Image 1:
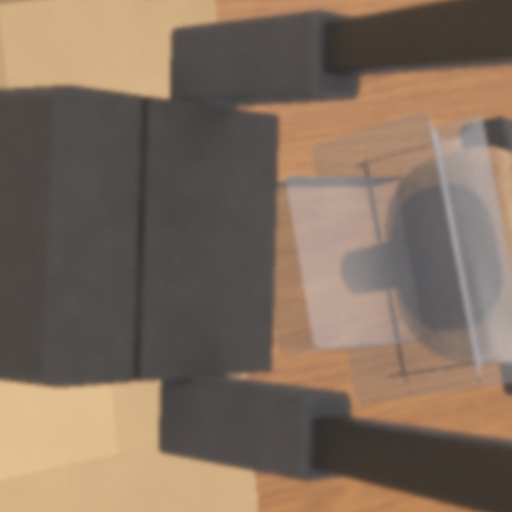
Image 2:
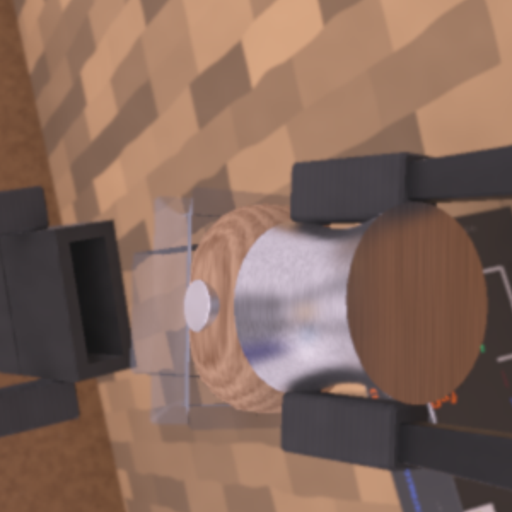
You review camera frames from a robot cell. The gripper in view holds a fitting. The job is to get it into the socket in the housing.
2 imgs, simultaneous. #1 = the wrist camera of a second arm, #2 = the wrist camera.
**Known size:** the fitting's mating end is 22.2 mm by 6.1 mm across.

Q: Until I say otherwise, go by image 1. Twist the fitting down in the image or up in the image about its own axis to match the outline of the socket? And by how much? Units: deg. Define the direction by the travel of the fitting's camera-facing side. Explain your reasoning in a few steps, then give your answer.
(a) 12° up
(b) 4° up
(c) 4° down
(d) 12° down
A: Across its tip, its midline runs from (268, 185) to (296, 348)
Matched to the socket, that would run from (282, 183) to (282, 348)
So it's rolled about 12° up in the image
So: d
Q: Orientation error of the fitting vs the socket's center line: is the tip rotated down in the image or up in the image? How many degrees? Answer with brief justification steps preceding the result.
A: Tip at (282, 266)
50 mm back along its center line: (496, 254)
If it were straight, that would be at (469, 268)
The difference has a component of 14.6 px up in the image
At about 6.62 px/mm, that's 14.6 / 6.62 = 2.2 mm
Its tail end leans asin(2.2 / 50) = 3° that way, so its tip points down in the image
So: down, 3°
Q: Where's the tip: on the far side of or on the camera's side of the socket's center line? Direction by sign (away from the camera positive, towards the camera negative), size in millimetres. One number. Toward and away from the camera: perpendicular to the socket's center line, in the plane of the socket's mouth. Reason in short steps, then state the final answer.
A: Image 1: tip at (282, 266), socket at (229, 241)
Image 2: tip at (145, 313), socket at (96, 299)
Let g be the gap along the axis, d the offset away from image 1's camera, and s the offset downward in image 1
s ≈ 2.9 mm
In image 1 it looks 6.7 mm out along the axis: 0.59 g - 0.81 d + 0.01 s = 6.7
In image 2 it looks 9.1 mm out along the axis: 0.49 g + 0.86 d + 0.15 s = 9.1
Solving: g = 14.1 mm, d = 2.0 mm
So: 2.0
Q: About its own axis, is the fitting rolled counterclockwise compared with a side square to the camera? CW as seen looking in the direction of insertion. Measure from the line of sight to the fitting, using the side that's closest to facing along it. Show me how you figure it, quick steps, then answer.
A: Across its tip, its midline runs from (268, 185) to (296, 348)
Square to the camera, that would run from (277, 183) to (287, 349)
So it's rolled about 8° clockwise
So: no
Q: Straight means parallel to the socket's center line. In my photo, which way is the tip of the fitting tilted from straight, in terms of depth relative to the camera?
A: Away from the camera
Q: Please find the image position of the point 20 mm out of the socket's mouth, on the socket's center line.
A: (321, 244)
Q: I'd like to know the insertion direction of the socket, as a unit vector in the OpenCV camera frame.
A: [-0.68, -0.05, -0.73]
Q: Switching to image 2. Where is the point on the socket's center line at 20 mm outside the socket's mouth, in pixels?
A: (150, 299)
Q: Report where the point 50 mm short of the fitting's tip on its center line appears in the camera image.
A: (294, 307)
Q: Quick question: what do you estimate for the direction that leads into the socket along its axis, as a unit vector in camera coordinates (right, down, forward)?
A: [-0.58, 0.02, 0.81]
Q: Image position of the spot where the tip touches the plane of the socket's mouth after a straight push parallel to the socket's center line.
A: (107, 312)
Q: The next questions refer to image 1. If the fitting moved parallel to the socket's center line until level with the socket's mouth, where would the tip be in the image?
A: (215, 265)
